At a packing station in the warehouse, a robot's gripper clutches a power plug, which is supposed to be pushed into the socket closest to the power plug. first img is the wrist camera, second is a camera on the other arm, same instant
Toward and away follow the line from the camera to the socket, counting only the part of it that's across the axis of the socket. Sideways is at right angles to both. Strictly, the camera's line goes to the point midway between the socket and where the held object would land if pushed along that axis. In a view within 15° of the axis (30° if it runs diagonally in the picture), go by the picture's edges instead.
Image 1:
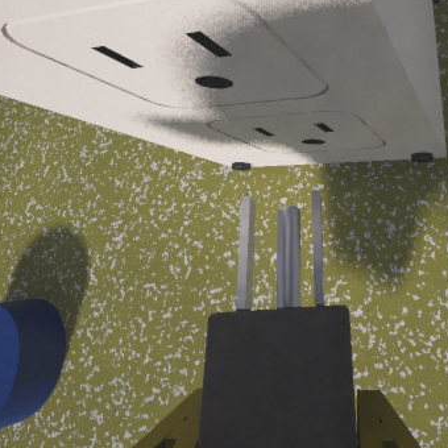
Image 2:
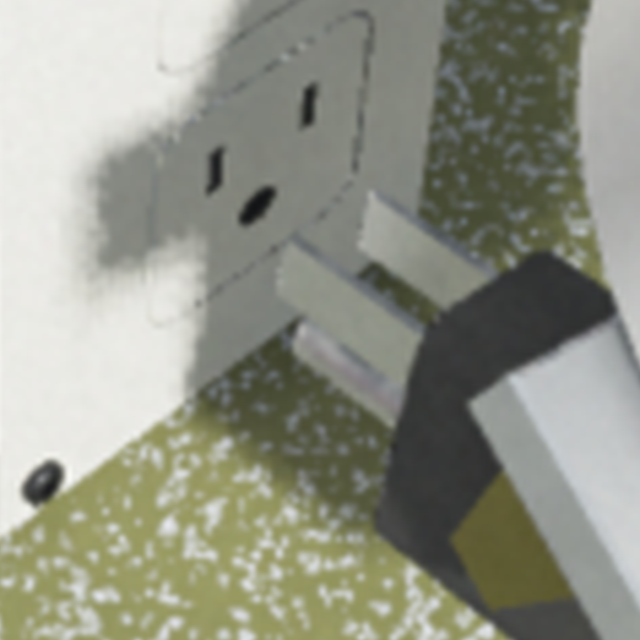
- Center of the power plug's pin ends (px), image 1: (285, 201)
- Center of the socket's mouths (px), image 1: (303, 135)
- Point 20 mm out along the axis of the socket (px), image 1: (299, 241)
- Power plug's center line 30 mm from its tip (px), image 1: (285, 390)
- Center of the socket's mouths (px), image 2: (260, 170)
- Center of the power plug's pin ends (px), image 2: (315, 281)
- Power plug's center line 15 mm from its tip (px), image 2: (432, 367)
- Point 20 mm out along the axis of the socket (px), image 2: (395, 301)
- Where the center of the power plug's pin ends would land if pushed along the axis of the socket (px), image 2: (231, 198)
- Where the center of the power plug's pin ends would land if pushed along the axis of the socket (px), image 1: (289, 138)

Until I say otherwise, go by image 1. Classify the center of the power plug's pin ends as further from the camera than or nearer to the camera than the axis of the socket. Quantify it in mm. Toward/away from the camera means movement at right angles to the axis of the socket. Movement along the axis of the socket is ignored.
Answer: Further, 2.8 mm

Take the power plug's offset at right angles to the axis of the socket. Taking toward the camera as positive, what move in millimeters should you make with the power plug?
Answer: 2.8 mm

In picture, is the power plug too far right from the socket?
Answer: No

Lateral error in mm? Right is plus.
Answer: -2.9 mm

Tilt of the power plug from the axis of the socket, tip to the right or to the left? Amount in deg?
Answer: Left, 3°

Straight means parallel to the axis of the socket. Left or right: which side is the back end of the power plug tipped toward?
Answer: Right

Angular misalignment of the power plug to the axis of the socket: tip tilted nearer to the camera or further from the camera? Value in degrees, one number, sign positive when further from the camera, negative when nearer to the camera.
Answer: 8

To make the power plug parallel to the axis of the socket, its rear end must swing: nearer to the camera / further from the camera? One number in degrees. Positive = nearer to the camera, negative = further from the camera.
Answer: -8

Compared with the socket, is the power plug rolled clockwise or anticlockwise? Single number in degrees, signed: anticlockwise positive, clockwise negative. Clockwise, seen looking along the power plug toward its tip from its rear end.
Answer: -17

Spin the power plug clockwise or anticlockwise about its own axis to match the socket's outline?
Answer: Anticlockwise
